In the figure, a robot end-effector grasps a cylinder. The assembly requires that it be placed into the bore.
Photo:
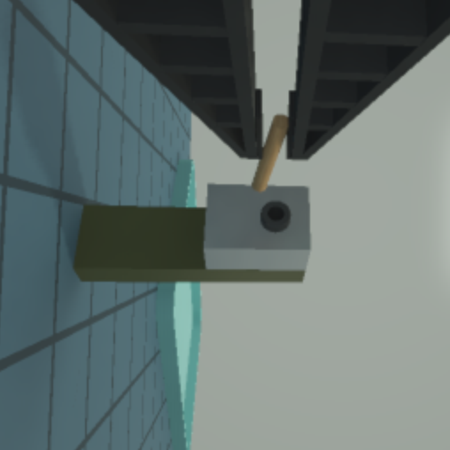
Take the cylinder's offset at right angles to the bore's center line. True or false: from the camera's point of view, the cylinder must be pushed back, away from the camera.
True
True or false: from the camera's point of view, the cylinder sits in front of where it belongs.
True
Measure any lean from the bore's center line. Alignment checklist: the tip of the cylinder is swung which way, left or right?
left
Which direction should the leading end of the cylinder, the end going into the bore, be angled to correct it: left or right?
right
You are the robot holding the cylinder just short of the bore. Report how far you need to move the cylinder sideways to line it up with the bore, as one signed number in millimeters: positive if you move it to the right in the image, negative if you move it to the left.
+6 mm
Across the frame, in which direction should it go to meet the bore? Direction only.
right
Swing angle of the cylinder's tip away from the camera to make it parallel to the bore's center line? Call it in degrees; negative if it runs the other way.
-1
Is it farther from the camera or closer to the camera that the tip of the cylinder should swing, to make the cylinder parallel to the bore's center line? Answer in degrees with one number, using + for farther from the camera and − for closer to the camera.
-1
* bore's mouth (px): (276, 213)
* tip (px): (258, 185)
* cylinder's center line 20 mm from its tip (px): (270, 152)
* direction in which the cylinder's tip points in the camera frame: [-0.28, 0.44, 0.85]
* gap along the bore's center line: 25 mm
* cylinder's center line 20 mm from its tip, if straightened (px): (261, 150)
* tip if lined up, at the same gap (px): (280, 178)
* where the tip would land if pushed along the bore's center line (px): (256, 220)
